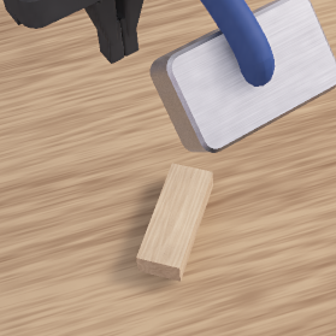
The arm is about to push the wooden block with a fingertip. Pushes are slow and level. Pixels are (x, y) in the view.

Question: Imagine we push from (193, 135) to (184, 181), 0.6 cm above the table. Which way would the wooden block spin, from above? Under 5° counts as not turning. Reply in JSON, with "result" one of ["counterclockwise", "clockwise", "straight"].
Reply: {"result": "straight"}
